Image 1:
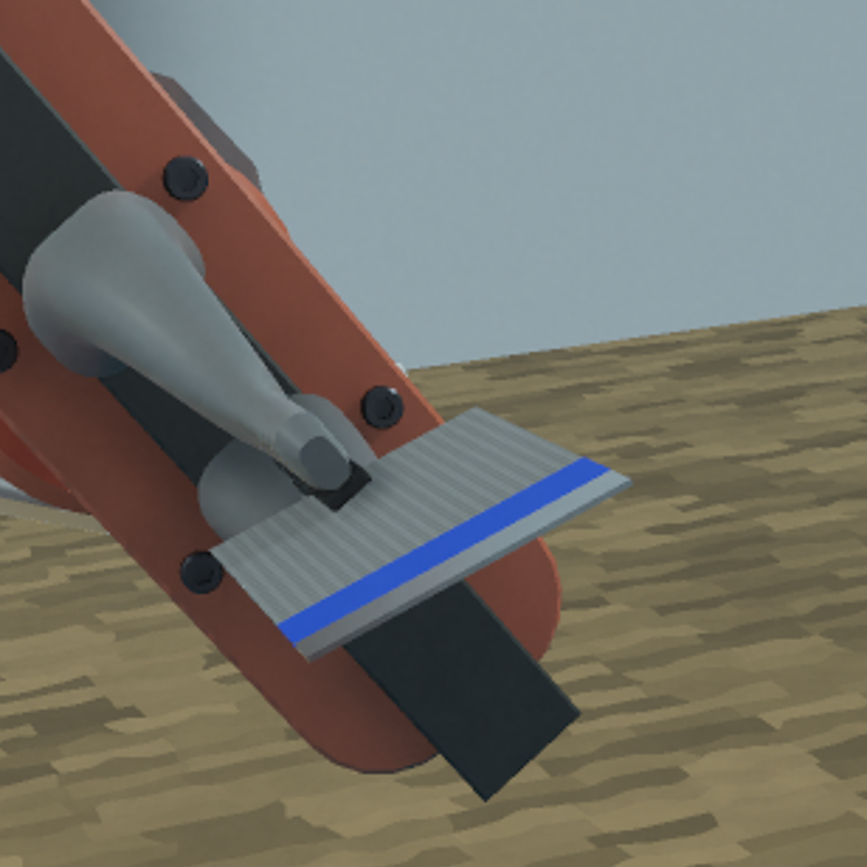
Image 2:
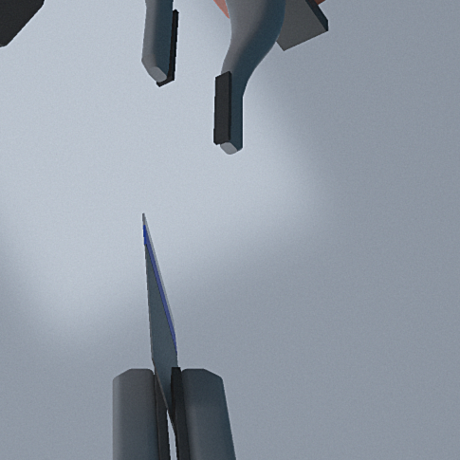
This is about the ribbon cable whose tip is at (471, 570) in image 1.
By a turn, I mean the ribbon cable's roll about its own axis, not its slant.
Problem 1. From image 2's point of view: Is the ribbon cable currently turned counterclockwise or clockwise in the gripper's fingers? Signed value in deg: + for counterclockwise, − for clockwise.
14
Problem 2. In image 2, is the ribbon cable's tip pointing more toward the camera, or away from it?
away
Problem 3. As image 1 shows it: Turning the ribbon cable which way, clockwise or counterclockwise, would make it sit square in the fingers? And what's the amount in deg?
counterclockwise, 14°
